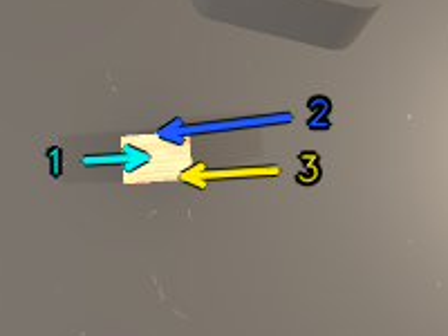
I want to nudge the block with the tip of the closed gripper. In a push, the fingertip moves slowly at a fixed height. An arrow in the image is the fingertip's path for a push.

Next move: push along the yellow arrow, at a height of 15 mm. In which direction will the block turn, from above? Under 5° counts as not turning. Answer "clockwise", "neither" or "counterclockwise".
clockwise
